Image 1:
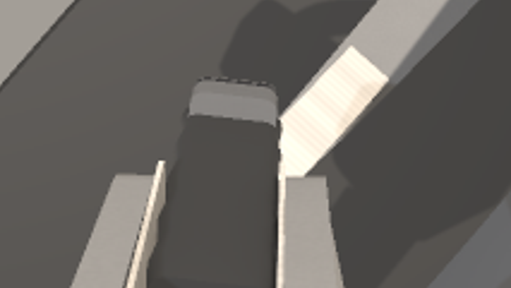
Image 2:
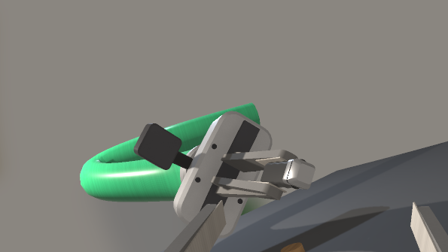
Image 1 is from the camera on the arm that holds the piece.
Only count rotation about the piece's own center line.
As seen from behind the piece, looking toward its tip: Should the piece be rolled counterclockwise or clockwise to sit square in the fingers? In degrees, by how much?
counterclockwise, 7 deg
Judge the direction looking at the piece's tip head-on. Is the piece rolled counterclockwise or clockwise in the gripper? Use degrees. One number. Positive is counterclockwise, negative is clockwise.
7
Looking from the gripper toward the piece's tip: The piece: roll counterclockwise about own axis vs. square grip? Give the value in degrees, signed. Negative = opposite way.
-7
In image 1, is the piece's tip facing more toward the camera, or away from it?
away
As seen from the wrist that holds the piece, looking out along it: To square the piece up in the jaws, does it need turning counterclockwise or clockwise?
counterclockwise
